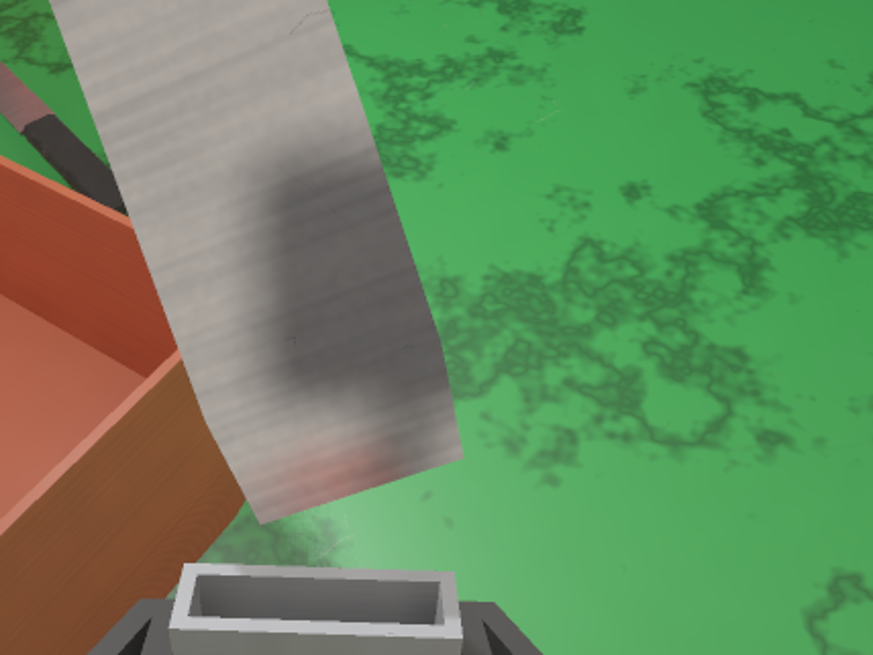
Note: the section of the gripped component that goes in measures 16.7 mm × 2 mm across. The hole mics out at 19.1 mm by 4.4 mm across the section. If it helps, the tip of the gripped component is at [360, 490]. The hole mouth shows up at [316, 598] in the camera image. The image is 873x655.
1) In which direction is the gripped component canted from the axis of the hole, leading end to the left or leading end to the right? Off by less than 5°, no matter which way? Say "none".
right
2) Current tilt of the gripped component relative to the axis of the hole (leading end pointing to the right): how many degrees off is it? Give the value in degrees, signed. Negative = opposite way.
21
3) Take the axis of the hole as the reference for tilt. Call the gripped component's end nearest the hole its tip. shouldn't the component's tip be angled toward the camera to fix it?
no
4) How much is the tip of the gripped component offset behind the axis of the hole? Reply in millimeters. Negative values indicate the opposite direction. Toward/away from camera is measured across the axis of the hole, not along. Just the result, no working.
0.3
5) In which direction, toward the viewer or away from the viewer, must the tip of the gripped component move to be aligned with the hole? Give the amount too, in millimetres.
toward, 0.3 mm
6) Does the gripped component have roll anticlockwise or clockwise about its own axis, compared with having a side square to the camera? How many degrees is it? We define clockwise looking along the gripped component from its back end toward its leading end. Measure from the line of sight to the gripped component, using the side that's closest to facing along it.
clockwise, 6°
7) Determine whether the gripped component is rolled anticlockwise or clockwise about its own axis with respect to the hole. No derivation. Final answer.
anticlockwise
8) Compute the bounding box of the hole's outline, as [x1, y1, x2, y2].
[187, 574, 444, 625]
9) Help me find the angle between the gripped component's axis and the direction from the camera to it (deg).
80°
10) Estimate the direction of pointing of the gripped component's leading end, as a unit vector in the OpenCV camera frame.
[0.33, 0.94, 0.11]
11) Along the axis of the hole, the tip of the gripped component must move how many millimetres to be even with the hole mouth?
10.5 mm
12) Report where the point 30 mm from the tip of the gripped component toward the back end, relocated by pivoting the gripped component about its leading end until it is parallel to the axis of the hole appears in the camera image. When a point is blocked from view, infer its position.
[382, 4]
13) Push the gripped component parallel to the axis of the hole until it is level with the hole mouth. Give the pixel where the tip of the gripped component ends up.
[356, 596]
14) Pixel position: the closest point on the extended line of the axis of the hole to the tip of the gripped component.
[317, 492]
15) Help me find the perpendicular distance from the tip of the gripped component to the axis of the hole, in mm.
3.0 mm
